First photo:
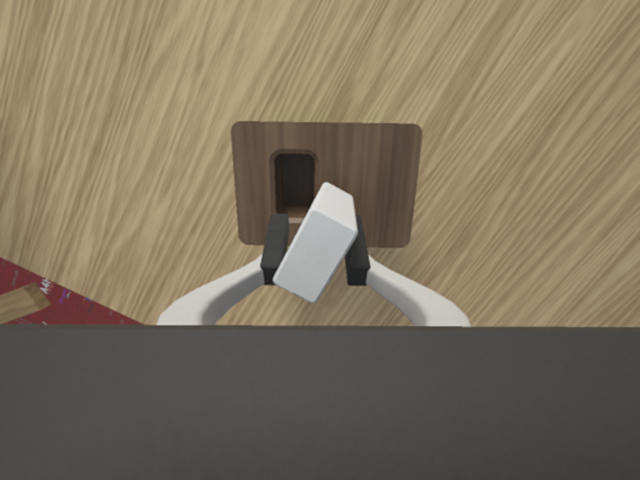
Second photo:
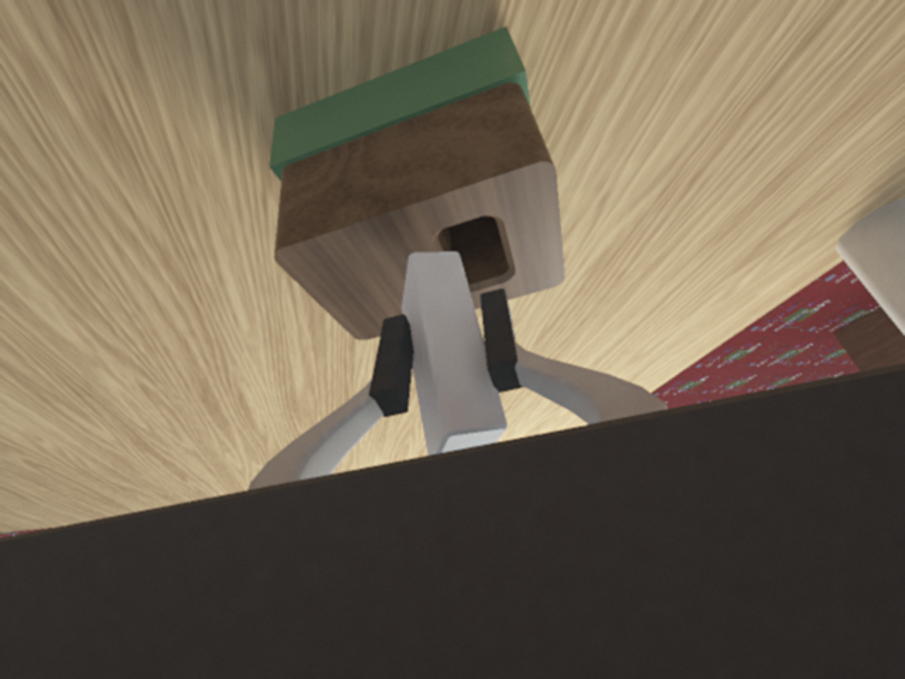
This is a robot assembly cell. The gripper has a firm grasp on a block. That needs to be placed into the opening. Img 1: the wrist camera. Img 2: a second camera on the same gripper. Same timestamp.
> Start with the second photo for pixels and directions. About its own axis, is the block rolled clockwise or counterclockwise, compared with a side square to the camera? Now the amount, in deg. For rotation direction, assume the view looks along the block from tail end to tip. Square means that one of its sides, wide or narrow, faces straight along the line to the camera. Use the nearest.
clockwise, 16.1°

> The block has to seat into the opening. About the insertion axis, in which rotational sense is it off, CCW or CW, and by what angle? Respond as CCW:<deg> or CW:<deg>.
CW:27.0

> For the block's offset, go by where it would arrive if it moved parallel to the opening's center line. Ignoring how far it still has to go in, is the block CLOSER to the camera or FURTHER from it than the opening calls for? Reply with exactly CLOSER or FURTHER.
CLOSER

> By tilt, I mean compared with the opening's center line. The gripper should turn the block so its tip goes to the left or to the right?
So the tip goes to the right.

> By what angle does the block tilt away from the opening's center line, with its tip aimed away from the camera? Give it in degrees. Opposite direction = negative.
0.0

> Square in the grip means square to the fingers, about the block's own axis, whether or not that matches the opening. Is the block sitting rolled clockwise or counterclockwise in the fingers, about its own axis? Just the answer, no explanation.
clockwise

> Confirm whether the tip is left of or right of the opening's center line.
left

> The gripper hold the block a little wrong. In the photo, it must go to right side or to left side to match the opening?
Right side
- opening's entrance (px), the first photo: x=294, y=187
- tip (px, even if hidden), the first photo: x=325, y=214
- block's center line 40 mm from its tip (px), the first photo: x=316, y=248
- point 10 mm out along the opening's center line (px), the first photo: x=291, y=191
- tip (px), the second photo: x=428, y=281
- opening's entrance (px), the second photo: x=476, y=258
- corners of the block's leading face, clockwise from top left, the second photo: x=411, y=252, x=457, y=251, x=442, y=305, x=403, y=307
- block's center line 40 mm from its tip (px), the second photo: x=459, y=420
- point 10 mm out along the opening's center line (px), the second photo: x=482, y=284
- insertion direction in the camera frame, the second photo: [-0.14, -0.85, 0.51]
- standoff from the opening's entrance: 10.5 mm
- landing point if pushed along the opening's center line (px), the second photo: x=424, y=252
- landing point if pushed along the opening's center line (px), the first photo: x=325, y=209
